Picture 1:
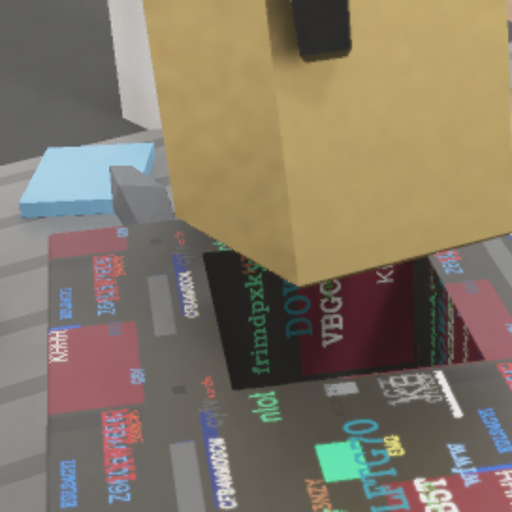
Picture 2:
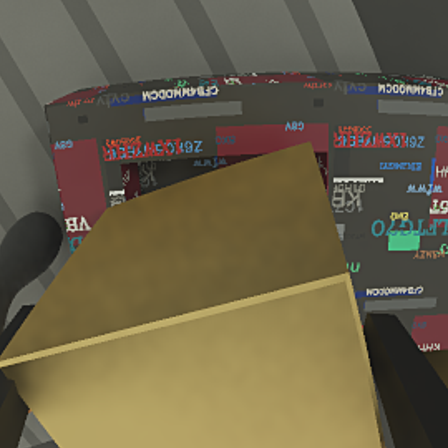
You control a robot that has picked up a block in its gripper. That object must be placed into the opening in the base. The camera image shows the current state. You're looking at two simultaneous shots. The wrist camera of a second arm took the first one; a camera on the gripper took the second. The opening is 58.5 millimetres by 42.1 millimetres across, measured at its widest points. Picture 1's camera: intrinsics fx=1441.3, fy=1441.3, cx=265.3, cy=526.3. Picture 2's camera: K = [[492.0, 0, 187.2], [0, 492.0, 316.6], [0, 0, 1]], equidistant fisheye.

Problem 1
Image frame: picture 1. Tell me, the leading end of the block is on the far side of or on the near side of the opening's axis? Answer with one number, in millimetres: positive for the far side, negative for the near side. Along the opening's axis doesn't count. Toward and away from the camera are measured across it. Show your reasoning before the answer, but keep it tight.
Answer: Picture 1: leading end at (334, 226), opening at (331, 301)
Picture 2: leading end at (230, 240), opening at (228, 225)
Let g be the gap along the axis, d the offset away from picture 1's camera, and s the offset to the right in picture 1
s ≈ 1.3 mm
In picture 1 it looks 13.0 mm out along the axis: 0.91 g + 0.42 d = 13.0
In picture 2 it looks 0.1 mm across the axis (right is positive): -0.98 d + 0.19 s = 0.1
Solving: g = 14.2 mm, d = 0.2 mm
Answer: +0.2
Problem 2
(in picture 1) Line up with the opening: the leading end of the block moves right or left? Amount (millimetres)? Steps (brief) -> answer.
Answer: Leading end at (334, 226), opening at (331, 301)
Gap along the axis ≈ 14.2 mm
Pushed straight in, it lands at (338, 301)
Its miss has a component of 7.1 px right
Scale that way ≈ 5.54 px/mm
Offset = 7.1 / 5.54 = 1.3 mm
Answer: Left, 1.3 mm
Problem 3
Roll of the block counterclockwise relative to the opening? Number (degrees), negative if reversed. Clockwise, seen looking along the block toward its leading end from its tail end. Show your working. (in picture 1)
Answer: Across its leading end, its midline runs from (235, 250) to (429, 203)
Matched to the opening, that would run from (227, 243) to (441, 210)
So it's rolled about 17° counterclockwise
Answer: +17
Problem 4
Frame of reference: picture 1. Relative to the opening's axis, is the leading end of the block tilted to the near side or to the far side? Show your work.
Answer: If it were straight, the block would be seen about 68° from end-on
It's seen about 74° from end-on
Its tail end leans 74 - 68 = 6° to the far side, so its leading end points to the near side
Answer: Near side
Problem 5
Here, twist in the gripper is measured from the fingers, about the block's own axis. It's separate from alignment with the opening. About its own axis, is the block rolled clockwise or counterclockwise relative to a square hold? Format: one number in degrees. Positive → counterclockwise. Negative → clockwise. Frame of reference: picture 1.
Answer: +23
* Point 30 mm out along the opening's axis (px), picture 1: (323, 139)
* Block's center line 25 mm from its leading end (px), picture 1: (319, 80)
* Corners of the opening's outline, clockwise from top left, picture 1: (201, 252), (412, 228), (485, 360), (232, 391)
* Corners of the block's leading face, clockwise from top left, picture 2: (111, 208), (308, 143), (345, 274), (166, 319)
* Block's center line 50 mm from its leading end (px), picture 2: (208, 359)
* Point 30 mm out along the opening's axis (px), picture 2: (233, 270)
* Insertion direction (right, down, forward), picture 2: [0.04, -0.53, 0.85]
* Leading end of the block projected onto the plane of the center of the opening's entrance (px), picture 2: (228, 221)
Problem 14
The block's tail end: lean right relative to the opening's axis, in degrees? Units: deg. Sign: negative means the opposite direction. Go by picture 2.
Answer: -7
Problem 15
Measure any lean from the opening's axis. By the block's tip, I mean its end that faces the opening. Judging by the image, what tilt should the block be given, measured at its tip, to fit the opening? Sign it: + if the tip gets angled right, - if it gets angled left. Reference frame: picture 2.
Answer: -7°
